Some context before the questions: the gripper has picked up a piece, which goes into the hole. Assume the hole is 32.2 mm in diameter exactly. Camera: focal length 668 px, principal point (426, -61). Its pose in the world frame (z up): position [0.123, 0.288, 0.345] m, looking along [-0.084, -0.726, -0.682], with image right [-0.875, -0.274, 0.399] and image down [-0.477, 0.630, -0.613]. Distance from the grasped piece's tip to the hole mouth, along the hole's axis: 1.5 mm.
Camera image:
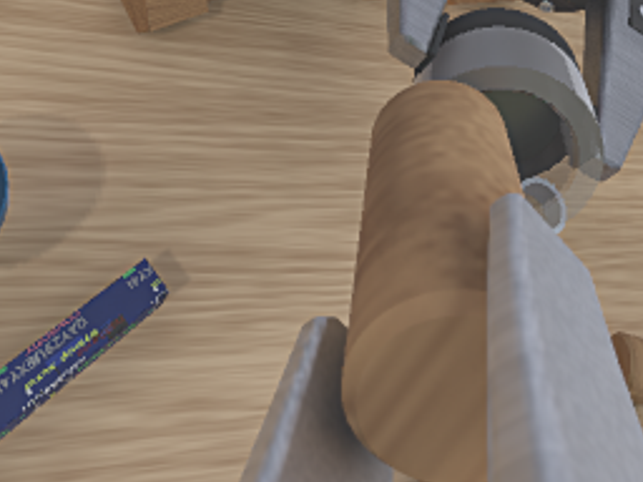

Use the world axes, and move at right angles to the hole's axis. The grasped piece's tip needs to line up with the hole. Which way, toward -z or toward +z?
+z
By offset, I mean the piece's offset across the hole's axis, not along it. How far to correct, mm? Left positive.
-14.2 mm
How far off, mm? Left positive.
14.2 mm
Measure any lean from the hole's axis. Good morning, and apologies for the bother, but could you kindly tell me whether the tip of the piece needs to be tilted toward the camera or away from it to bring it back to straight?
Toward
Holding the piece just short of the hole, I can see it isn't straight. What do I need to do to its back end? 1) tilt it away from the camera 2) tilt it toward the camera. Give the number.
1
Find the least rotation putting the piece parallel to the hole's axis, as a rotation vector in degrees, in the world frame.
[-6, 1, -2]
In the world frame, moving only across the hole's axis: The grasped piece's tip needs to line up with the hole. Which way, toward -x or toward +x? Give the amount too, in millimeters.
14.9 mm -x
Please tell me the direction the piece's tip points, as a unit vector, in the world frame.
[0.04, -0.84, -0.54]
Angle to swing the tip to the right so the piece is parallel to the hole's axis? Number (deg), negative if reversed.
5
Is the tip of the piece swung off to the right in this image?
No.
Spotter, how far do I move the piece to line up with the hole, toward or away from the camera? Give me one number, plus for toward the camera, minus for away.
-5.4 mm
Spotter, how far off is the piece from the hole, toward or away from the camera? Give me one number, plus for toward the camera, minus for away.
+5.4 mm
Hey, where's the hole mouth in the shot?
(502, 156)
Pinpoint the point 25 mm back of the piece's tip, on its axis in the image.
(443, 207)
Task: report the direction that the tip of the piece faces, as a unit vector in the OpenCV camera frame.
[-0.02, -0.21, 0.98]
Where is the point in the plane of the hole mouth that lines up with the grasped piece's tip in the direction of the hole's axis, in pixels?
(438, 135)
